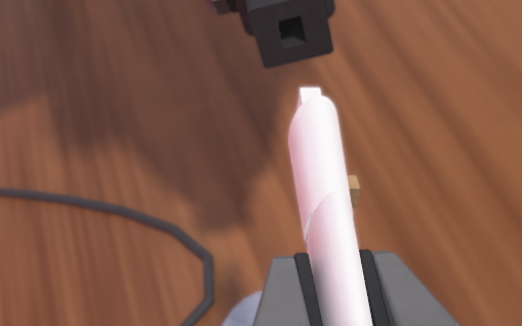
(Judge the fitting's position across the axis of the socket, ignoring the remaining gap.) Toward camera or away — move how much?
2 mm toward the camera.
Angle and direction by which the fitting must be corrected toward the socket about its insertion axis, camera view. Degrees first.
15° counterclockwise
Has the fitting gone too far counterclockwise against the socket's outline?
No
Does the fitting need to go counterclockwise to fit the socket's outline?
Yes
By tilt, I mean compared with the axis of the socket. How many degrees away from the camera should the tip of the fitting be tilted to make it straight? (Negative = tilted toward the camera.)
-4°
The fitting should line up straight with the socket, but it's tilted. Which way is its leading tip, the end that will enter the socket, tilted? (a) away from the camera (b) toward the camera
a
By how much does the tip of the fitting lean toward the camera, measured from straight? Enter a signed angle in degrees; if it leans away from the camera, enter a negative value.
-4°
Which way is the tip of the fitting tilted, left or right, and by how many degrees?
Right, 3 degrees
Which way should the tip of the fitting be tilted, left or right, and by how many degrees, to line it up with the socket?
Left, 3 degrees
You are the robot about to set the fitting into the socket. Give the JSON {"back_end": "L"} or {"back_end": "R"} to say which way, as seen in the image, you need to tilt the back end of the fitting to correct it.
{"back_end": "R"}
